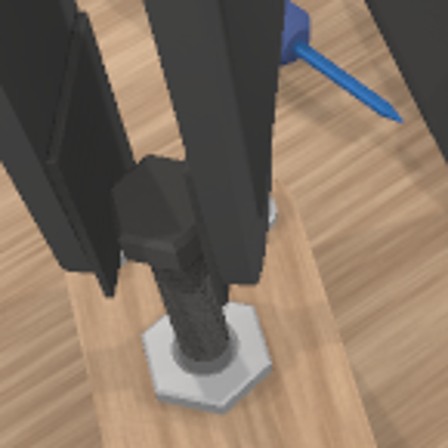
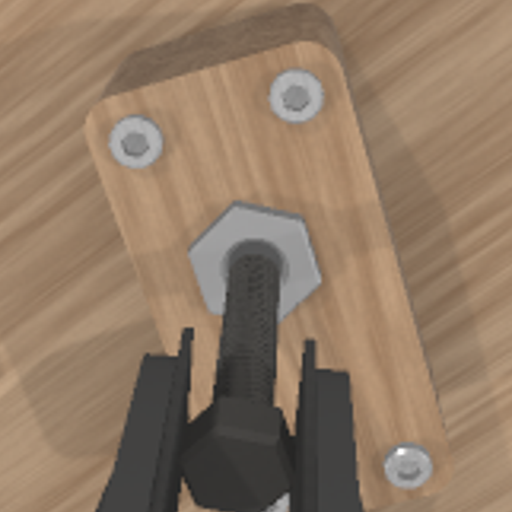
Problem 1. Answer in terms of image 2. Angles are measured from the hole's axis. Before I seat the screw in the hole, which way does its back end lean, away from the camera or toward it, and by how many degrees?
Away from the camera, by 6.5 degrees.
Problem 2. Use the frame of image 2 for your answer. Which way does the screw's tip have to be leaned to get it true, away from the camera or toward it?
Away
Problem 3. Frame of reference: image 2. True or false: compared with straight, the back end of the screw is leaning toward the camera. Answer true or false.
false
